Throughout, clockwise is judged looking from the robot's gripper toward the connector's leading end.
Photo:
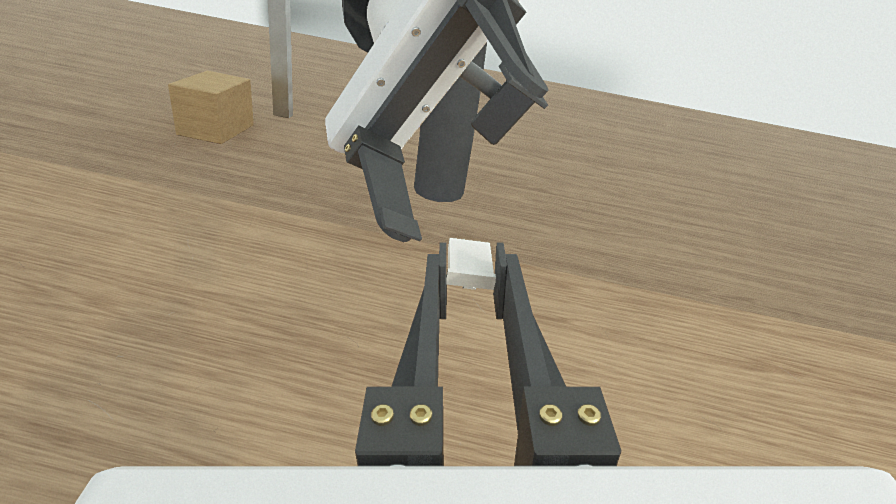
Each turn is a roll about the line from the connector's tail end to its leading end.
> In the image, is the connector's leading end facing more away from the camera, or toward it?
Away

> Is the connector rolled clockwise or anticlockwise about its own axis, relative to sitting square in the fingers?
Clockwise
